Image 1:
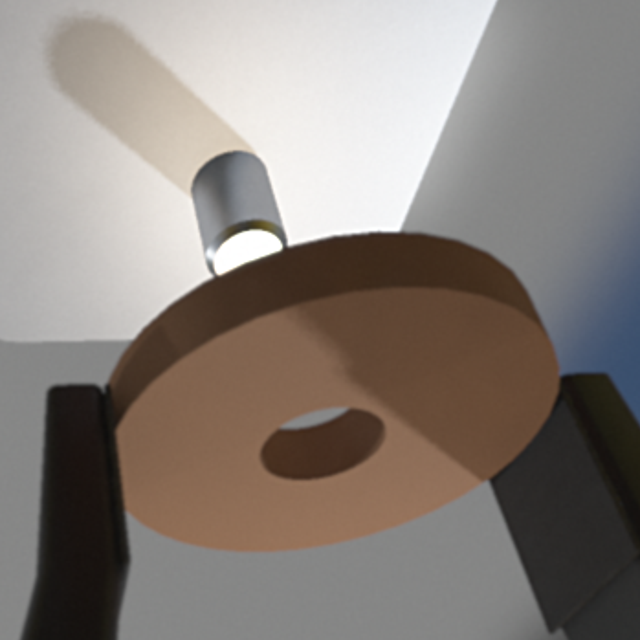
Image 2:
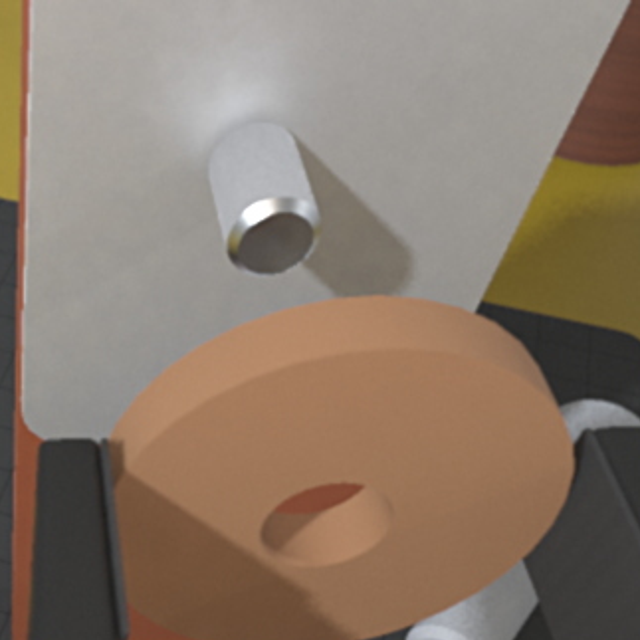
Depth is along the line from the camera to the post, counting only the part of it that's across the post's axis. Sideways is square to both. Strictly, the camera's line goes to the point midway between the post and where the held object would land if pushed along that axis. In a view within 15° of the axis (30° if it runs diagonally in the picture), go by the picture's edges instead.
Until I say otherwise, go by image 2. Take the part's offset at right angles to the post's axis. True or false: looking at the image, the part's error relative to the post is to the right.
False

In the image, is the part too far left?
Yes

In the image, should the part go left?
No

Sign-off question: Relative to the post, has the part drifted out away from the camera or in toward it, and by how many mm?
Out away from the camera, 6 mm

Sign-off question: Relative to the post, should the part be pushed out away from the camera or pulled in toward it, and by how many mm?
In toward the camera, 6 mm

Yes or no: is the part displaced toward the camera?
No

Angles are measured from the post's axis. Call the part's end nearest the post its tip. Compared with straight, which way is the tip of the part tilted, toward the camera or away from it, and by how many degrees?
Away from the camera, 3°

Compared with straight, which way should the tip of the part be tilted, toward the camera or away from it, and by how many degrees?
Toward the camera, 3°

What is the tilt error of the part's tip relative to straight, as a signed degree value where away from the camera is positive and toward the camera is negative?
+3°
